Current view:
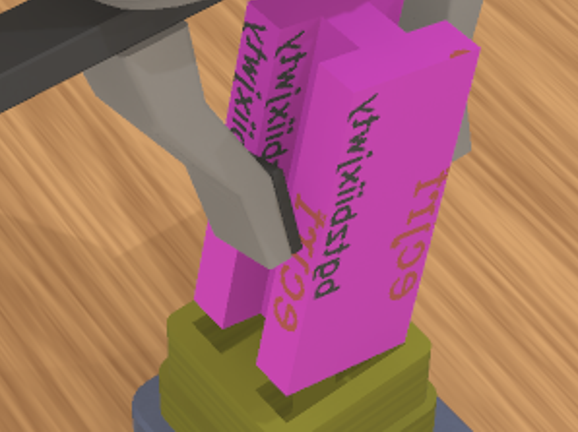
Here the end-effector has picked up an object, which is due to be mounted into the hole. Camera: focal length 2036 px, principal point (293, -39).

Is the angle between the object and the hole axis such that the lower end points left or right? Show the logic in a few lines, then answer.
Lower end at (299, 320)
50 mm back along its center line: (345, 108)
If it were straight, that would be at (303, 138)
The difference has a component of 42.1 px right
At about 5.85 px/mm, that's 42.1 / 5.85 = 7.2 mm
Its top leans asin(7.2 / 50) = 8° that way, so its lower end points left
=> Left

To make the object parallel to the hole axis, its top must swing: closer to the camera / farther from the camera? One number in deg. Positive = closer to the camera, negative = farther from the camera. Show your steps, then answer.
Lower end at (299, 320)
50 mm back along its center line: (345, 108)
If it were straight, that would be at (303, 138)
The difference has a component of 36.2 px farther from the camera
At about 4.28 px/mm, that's 36.2 / 4.28 = 8.5 mm
Its top leans asin(8.5 / 50) = 10° that way, so its lower end points closer to the camera
=> +10
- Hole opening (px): (298, 333)
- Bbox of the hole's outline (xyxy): [193, 257, 404, 414]
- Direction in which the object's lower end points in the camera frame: [-0.16, 0.83, 0.53]
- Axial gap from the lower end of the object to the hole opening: 3.8 mm
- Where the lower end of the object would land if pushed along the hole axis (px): (298, 333)
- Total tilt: 13°
